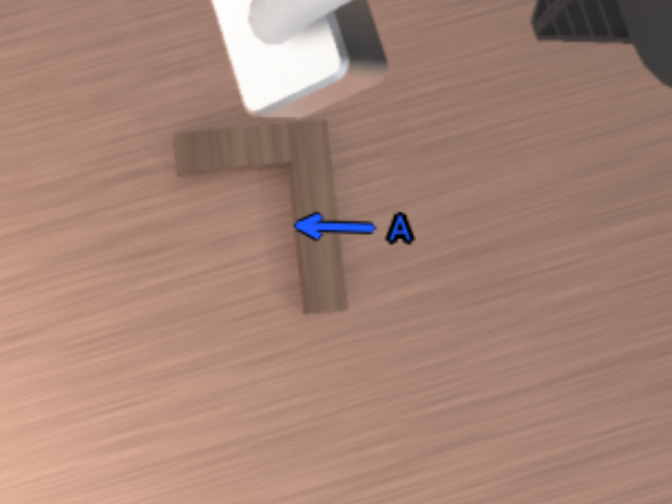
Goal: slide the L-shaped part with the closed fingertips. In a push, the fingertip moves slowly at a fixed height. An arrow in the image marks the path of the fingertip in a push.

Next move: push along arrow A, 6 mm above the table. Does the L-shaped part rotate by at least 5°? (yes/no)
yes
